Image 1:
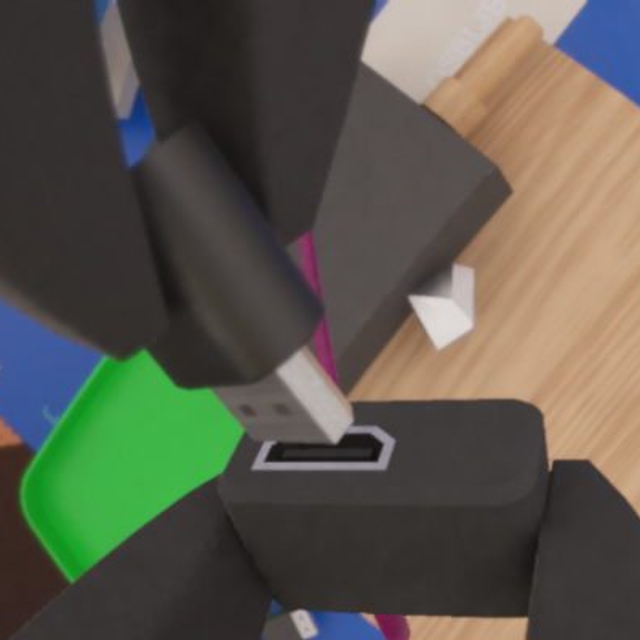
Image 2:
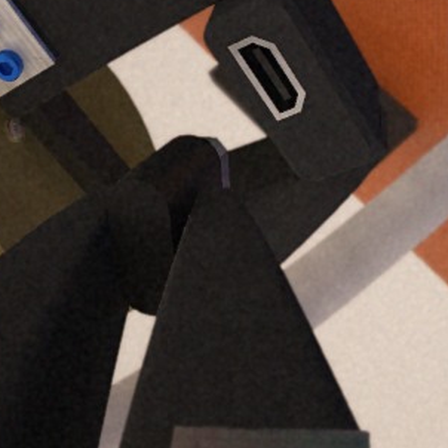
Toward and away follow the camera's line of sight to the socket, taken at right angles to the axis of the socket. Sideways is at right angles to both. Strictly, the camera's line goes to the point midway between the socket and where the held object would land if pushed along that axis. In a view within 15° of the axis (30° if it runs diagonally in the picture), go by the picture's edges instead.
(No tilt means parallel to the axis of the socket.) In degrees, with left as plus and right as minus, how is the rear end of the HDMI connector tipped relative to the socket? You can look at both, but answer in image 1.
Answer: +19°
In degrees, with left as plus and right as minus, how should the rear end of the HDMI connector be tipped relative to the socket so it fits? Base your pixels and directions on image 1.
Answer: -19°
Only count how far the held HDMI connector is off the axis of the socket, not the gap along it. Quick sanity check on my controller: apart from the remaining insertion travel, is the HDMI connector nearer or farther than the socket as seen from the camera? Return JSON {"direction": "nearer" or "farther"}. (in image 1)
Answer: {"direction": "nearer"}
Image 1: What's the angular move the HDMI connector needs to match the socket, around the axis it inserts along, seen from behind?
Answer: 25 degrees counterclockwise
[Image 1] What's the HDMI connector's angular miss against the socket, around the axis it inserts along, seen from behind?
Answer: 25 degrees clockwise
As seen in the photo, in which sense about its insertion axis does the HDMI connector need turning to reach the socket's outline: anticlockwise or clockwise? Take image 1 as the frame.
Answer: anticlockwise
